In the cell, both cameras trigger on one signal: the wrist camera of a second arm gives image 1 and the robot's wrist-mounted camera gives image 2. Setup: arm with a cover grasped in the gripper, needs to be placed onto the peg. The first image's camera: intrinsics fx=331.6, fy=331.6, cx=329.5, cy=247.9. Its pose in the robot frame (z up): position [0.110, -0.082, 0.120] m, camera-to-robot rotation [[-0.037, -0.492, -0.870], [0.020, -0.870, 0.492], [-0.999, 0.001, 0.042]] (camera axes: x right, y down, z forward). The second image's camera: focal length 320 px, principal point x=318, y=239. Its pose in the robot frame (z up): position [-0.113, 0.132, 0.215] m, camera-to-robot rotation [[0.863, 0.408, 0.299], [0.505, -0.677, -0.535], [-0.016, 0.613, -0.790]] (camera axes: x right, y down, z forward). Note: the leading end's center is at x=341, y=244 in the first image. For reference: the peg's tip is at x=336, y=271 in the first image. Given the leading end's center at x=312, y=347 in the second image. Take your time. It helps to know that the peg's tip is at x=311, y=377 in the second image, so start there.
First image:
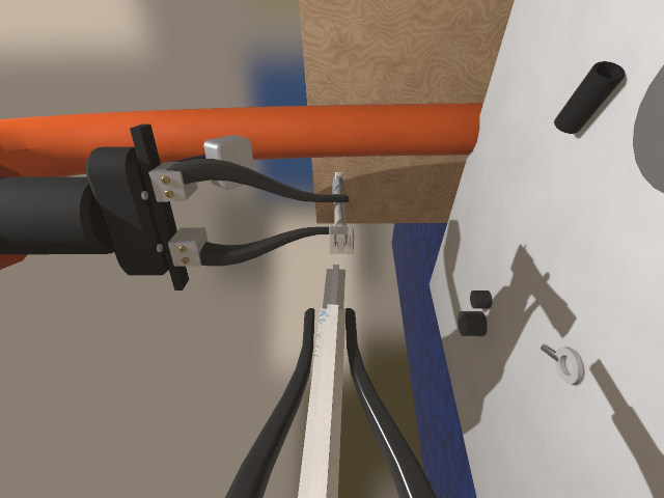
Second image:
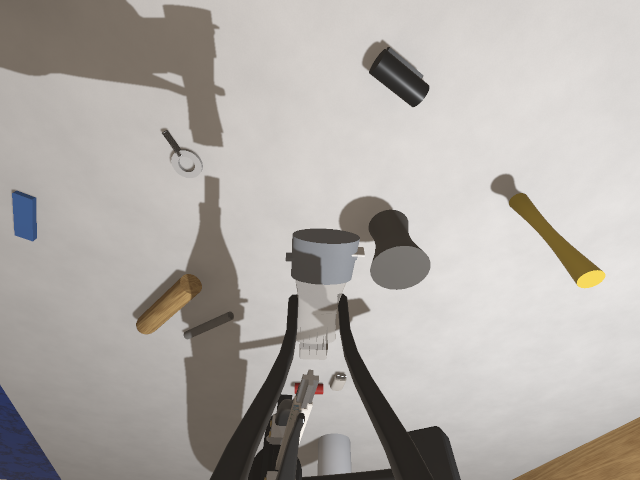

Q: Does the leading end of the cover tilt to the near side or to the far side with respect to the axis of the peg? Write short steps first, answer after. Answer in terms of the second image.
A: If it were straight, the cover would be seen about 37° from end-on
It's seen about 31° from end-on
Its rear end leans 37 - 31 = 6° to the near side, so its leading end points to the far side
Answer: Far side
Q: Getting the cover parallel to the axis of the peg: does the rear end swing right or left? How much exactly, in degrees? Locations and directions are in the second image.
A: 5 degrees right
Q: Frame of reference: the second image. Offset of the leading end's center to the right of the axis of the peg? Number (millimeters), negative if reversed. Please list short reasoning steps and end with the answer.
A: Leading end at x=312, y=347, peg at x=311, y=377
Gap along the axis ≈ 23.9 mm
Pushed straight on, it lands at x=305, y=373
Its miss has a component of 6.7 px left
Scale that way ≈ 1.85 px/mm
Offset = 6.7 / 1.85 = 3.6 mm
Answer: -3.6
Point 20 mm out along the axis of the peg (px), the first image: x=338, y=244
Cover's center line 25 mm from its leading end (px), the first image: x=340, y=221
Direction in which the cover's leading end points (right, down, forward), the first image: [0.01, 0.57, -0.82]
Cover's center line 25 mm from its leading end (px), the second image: x=316, y=317
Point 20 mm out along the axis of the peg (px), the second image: x=317, y=355
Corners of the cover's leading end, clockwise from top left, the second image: x=300, y=335, x=325, y=336, x=326, y=360, x=299, y=359
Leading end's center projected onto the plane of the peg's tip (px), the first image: x=339, y=276
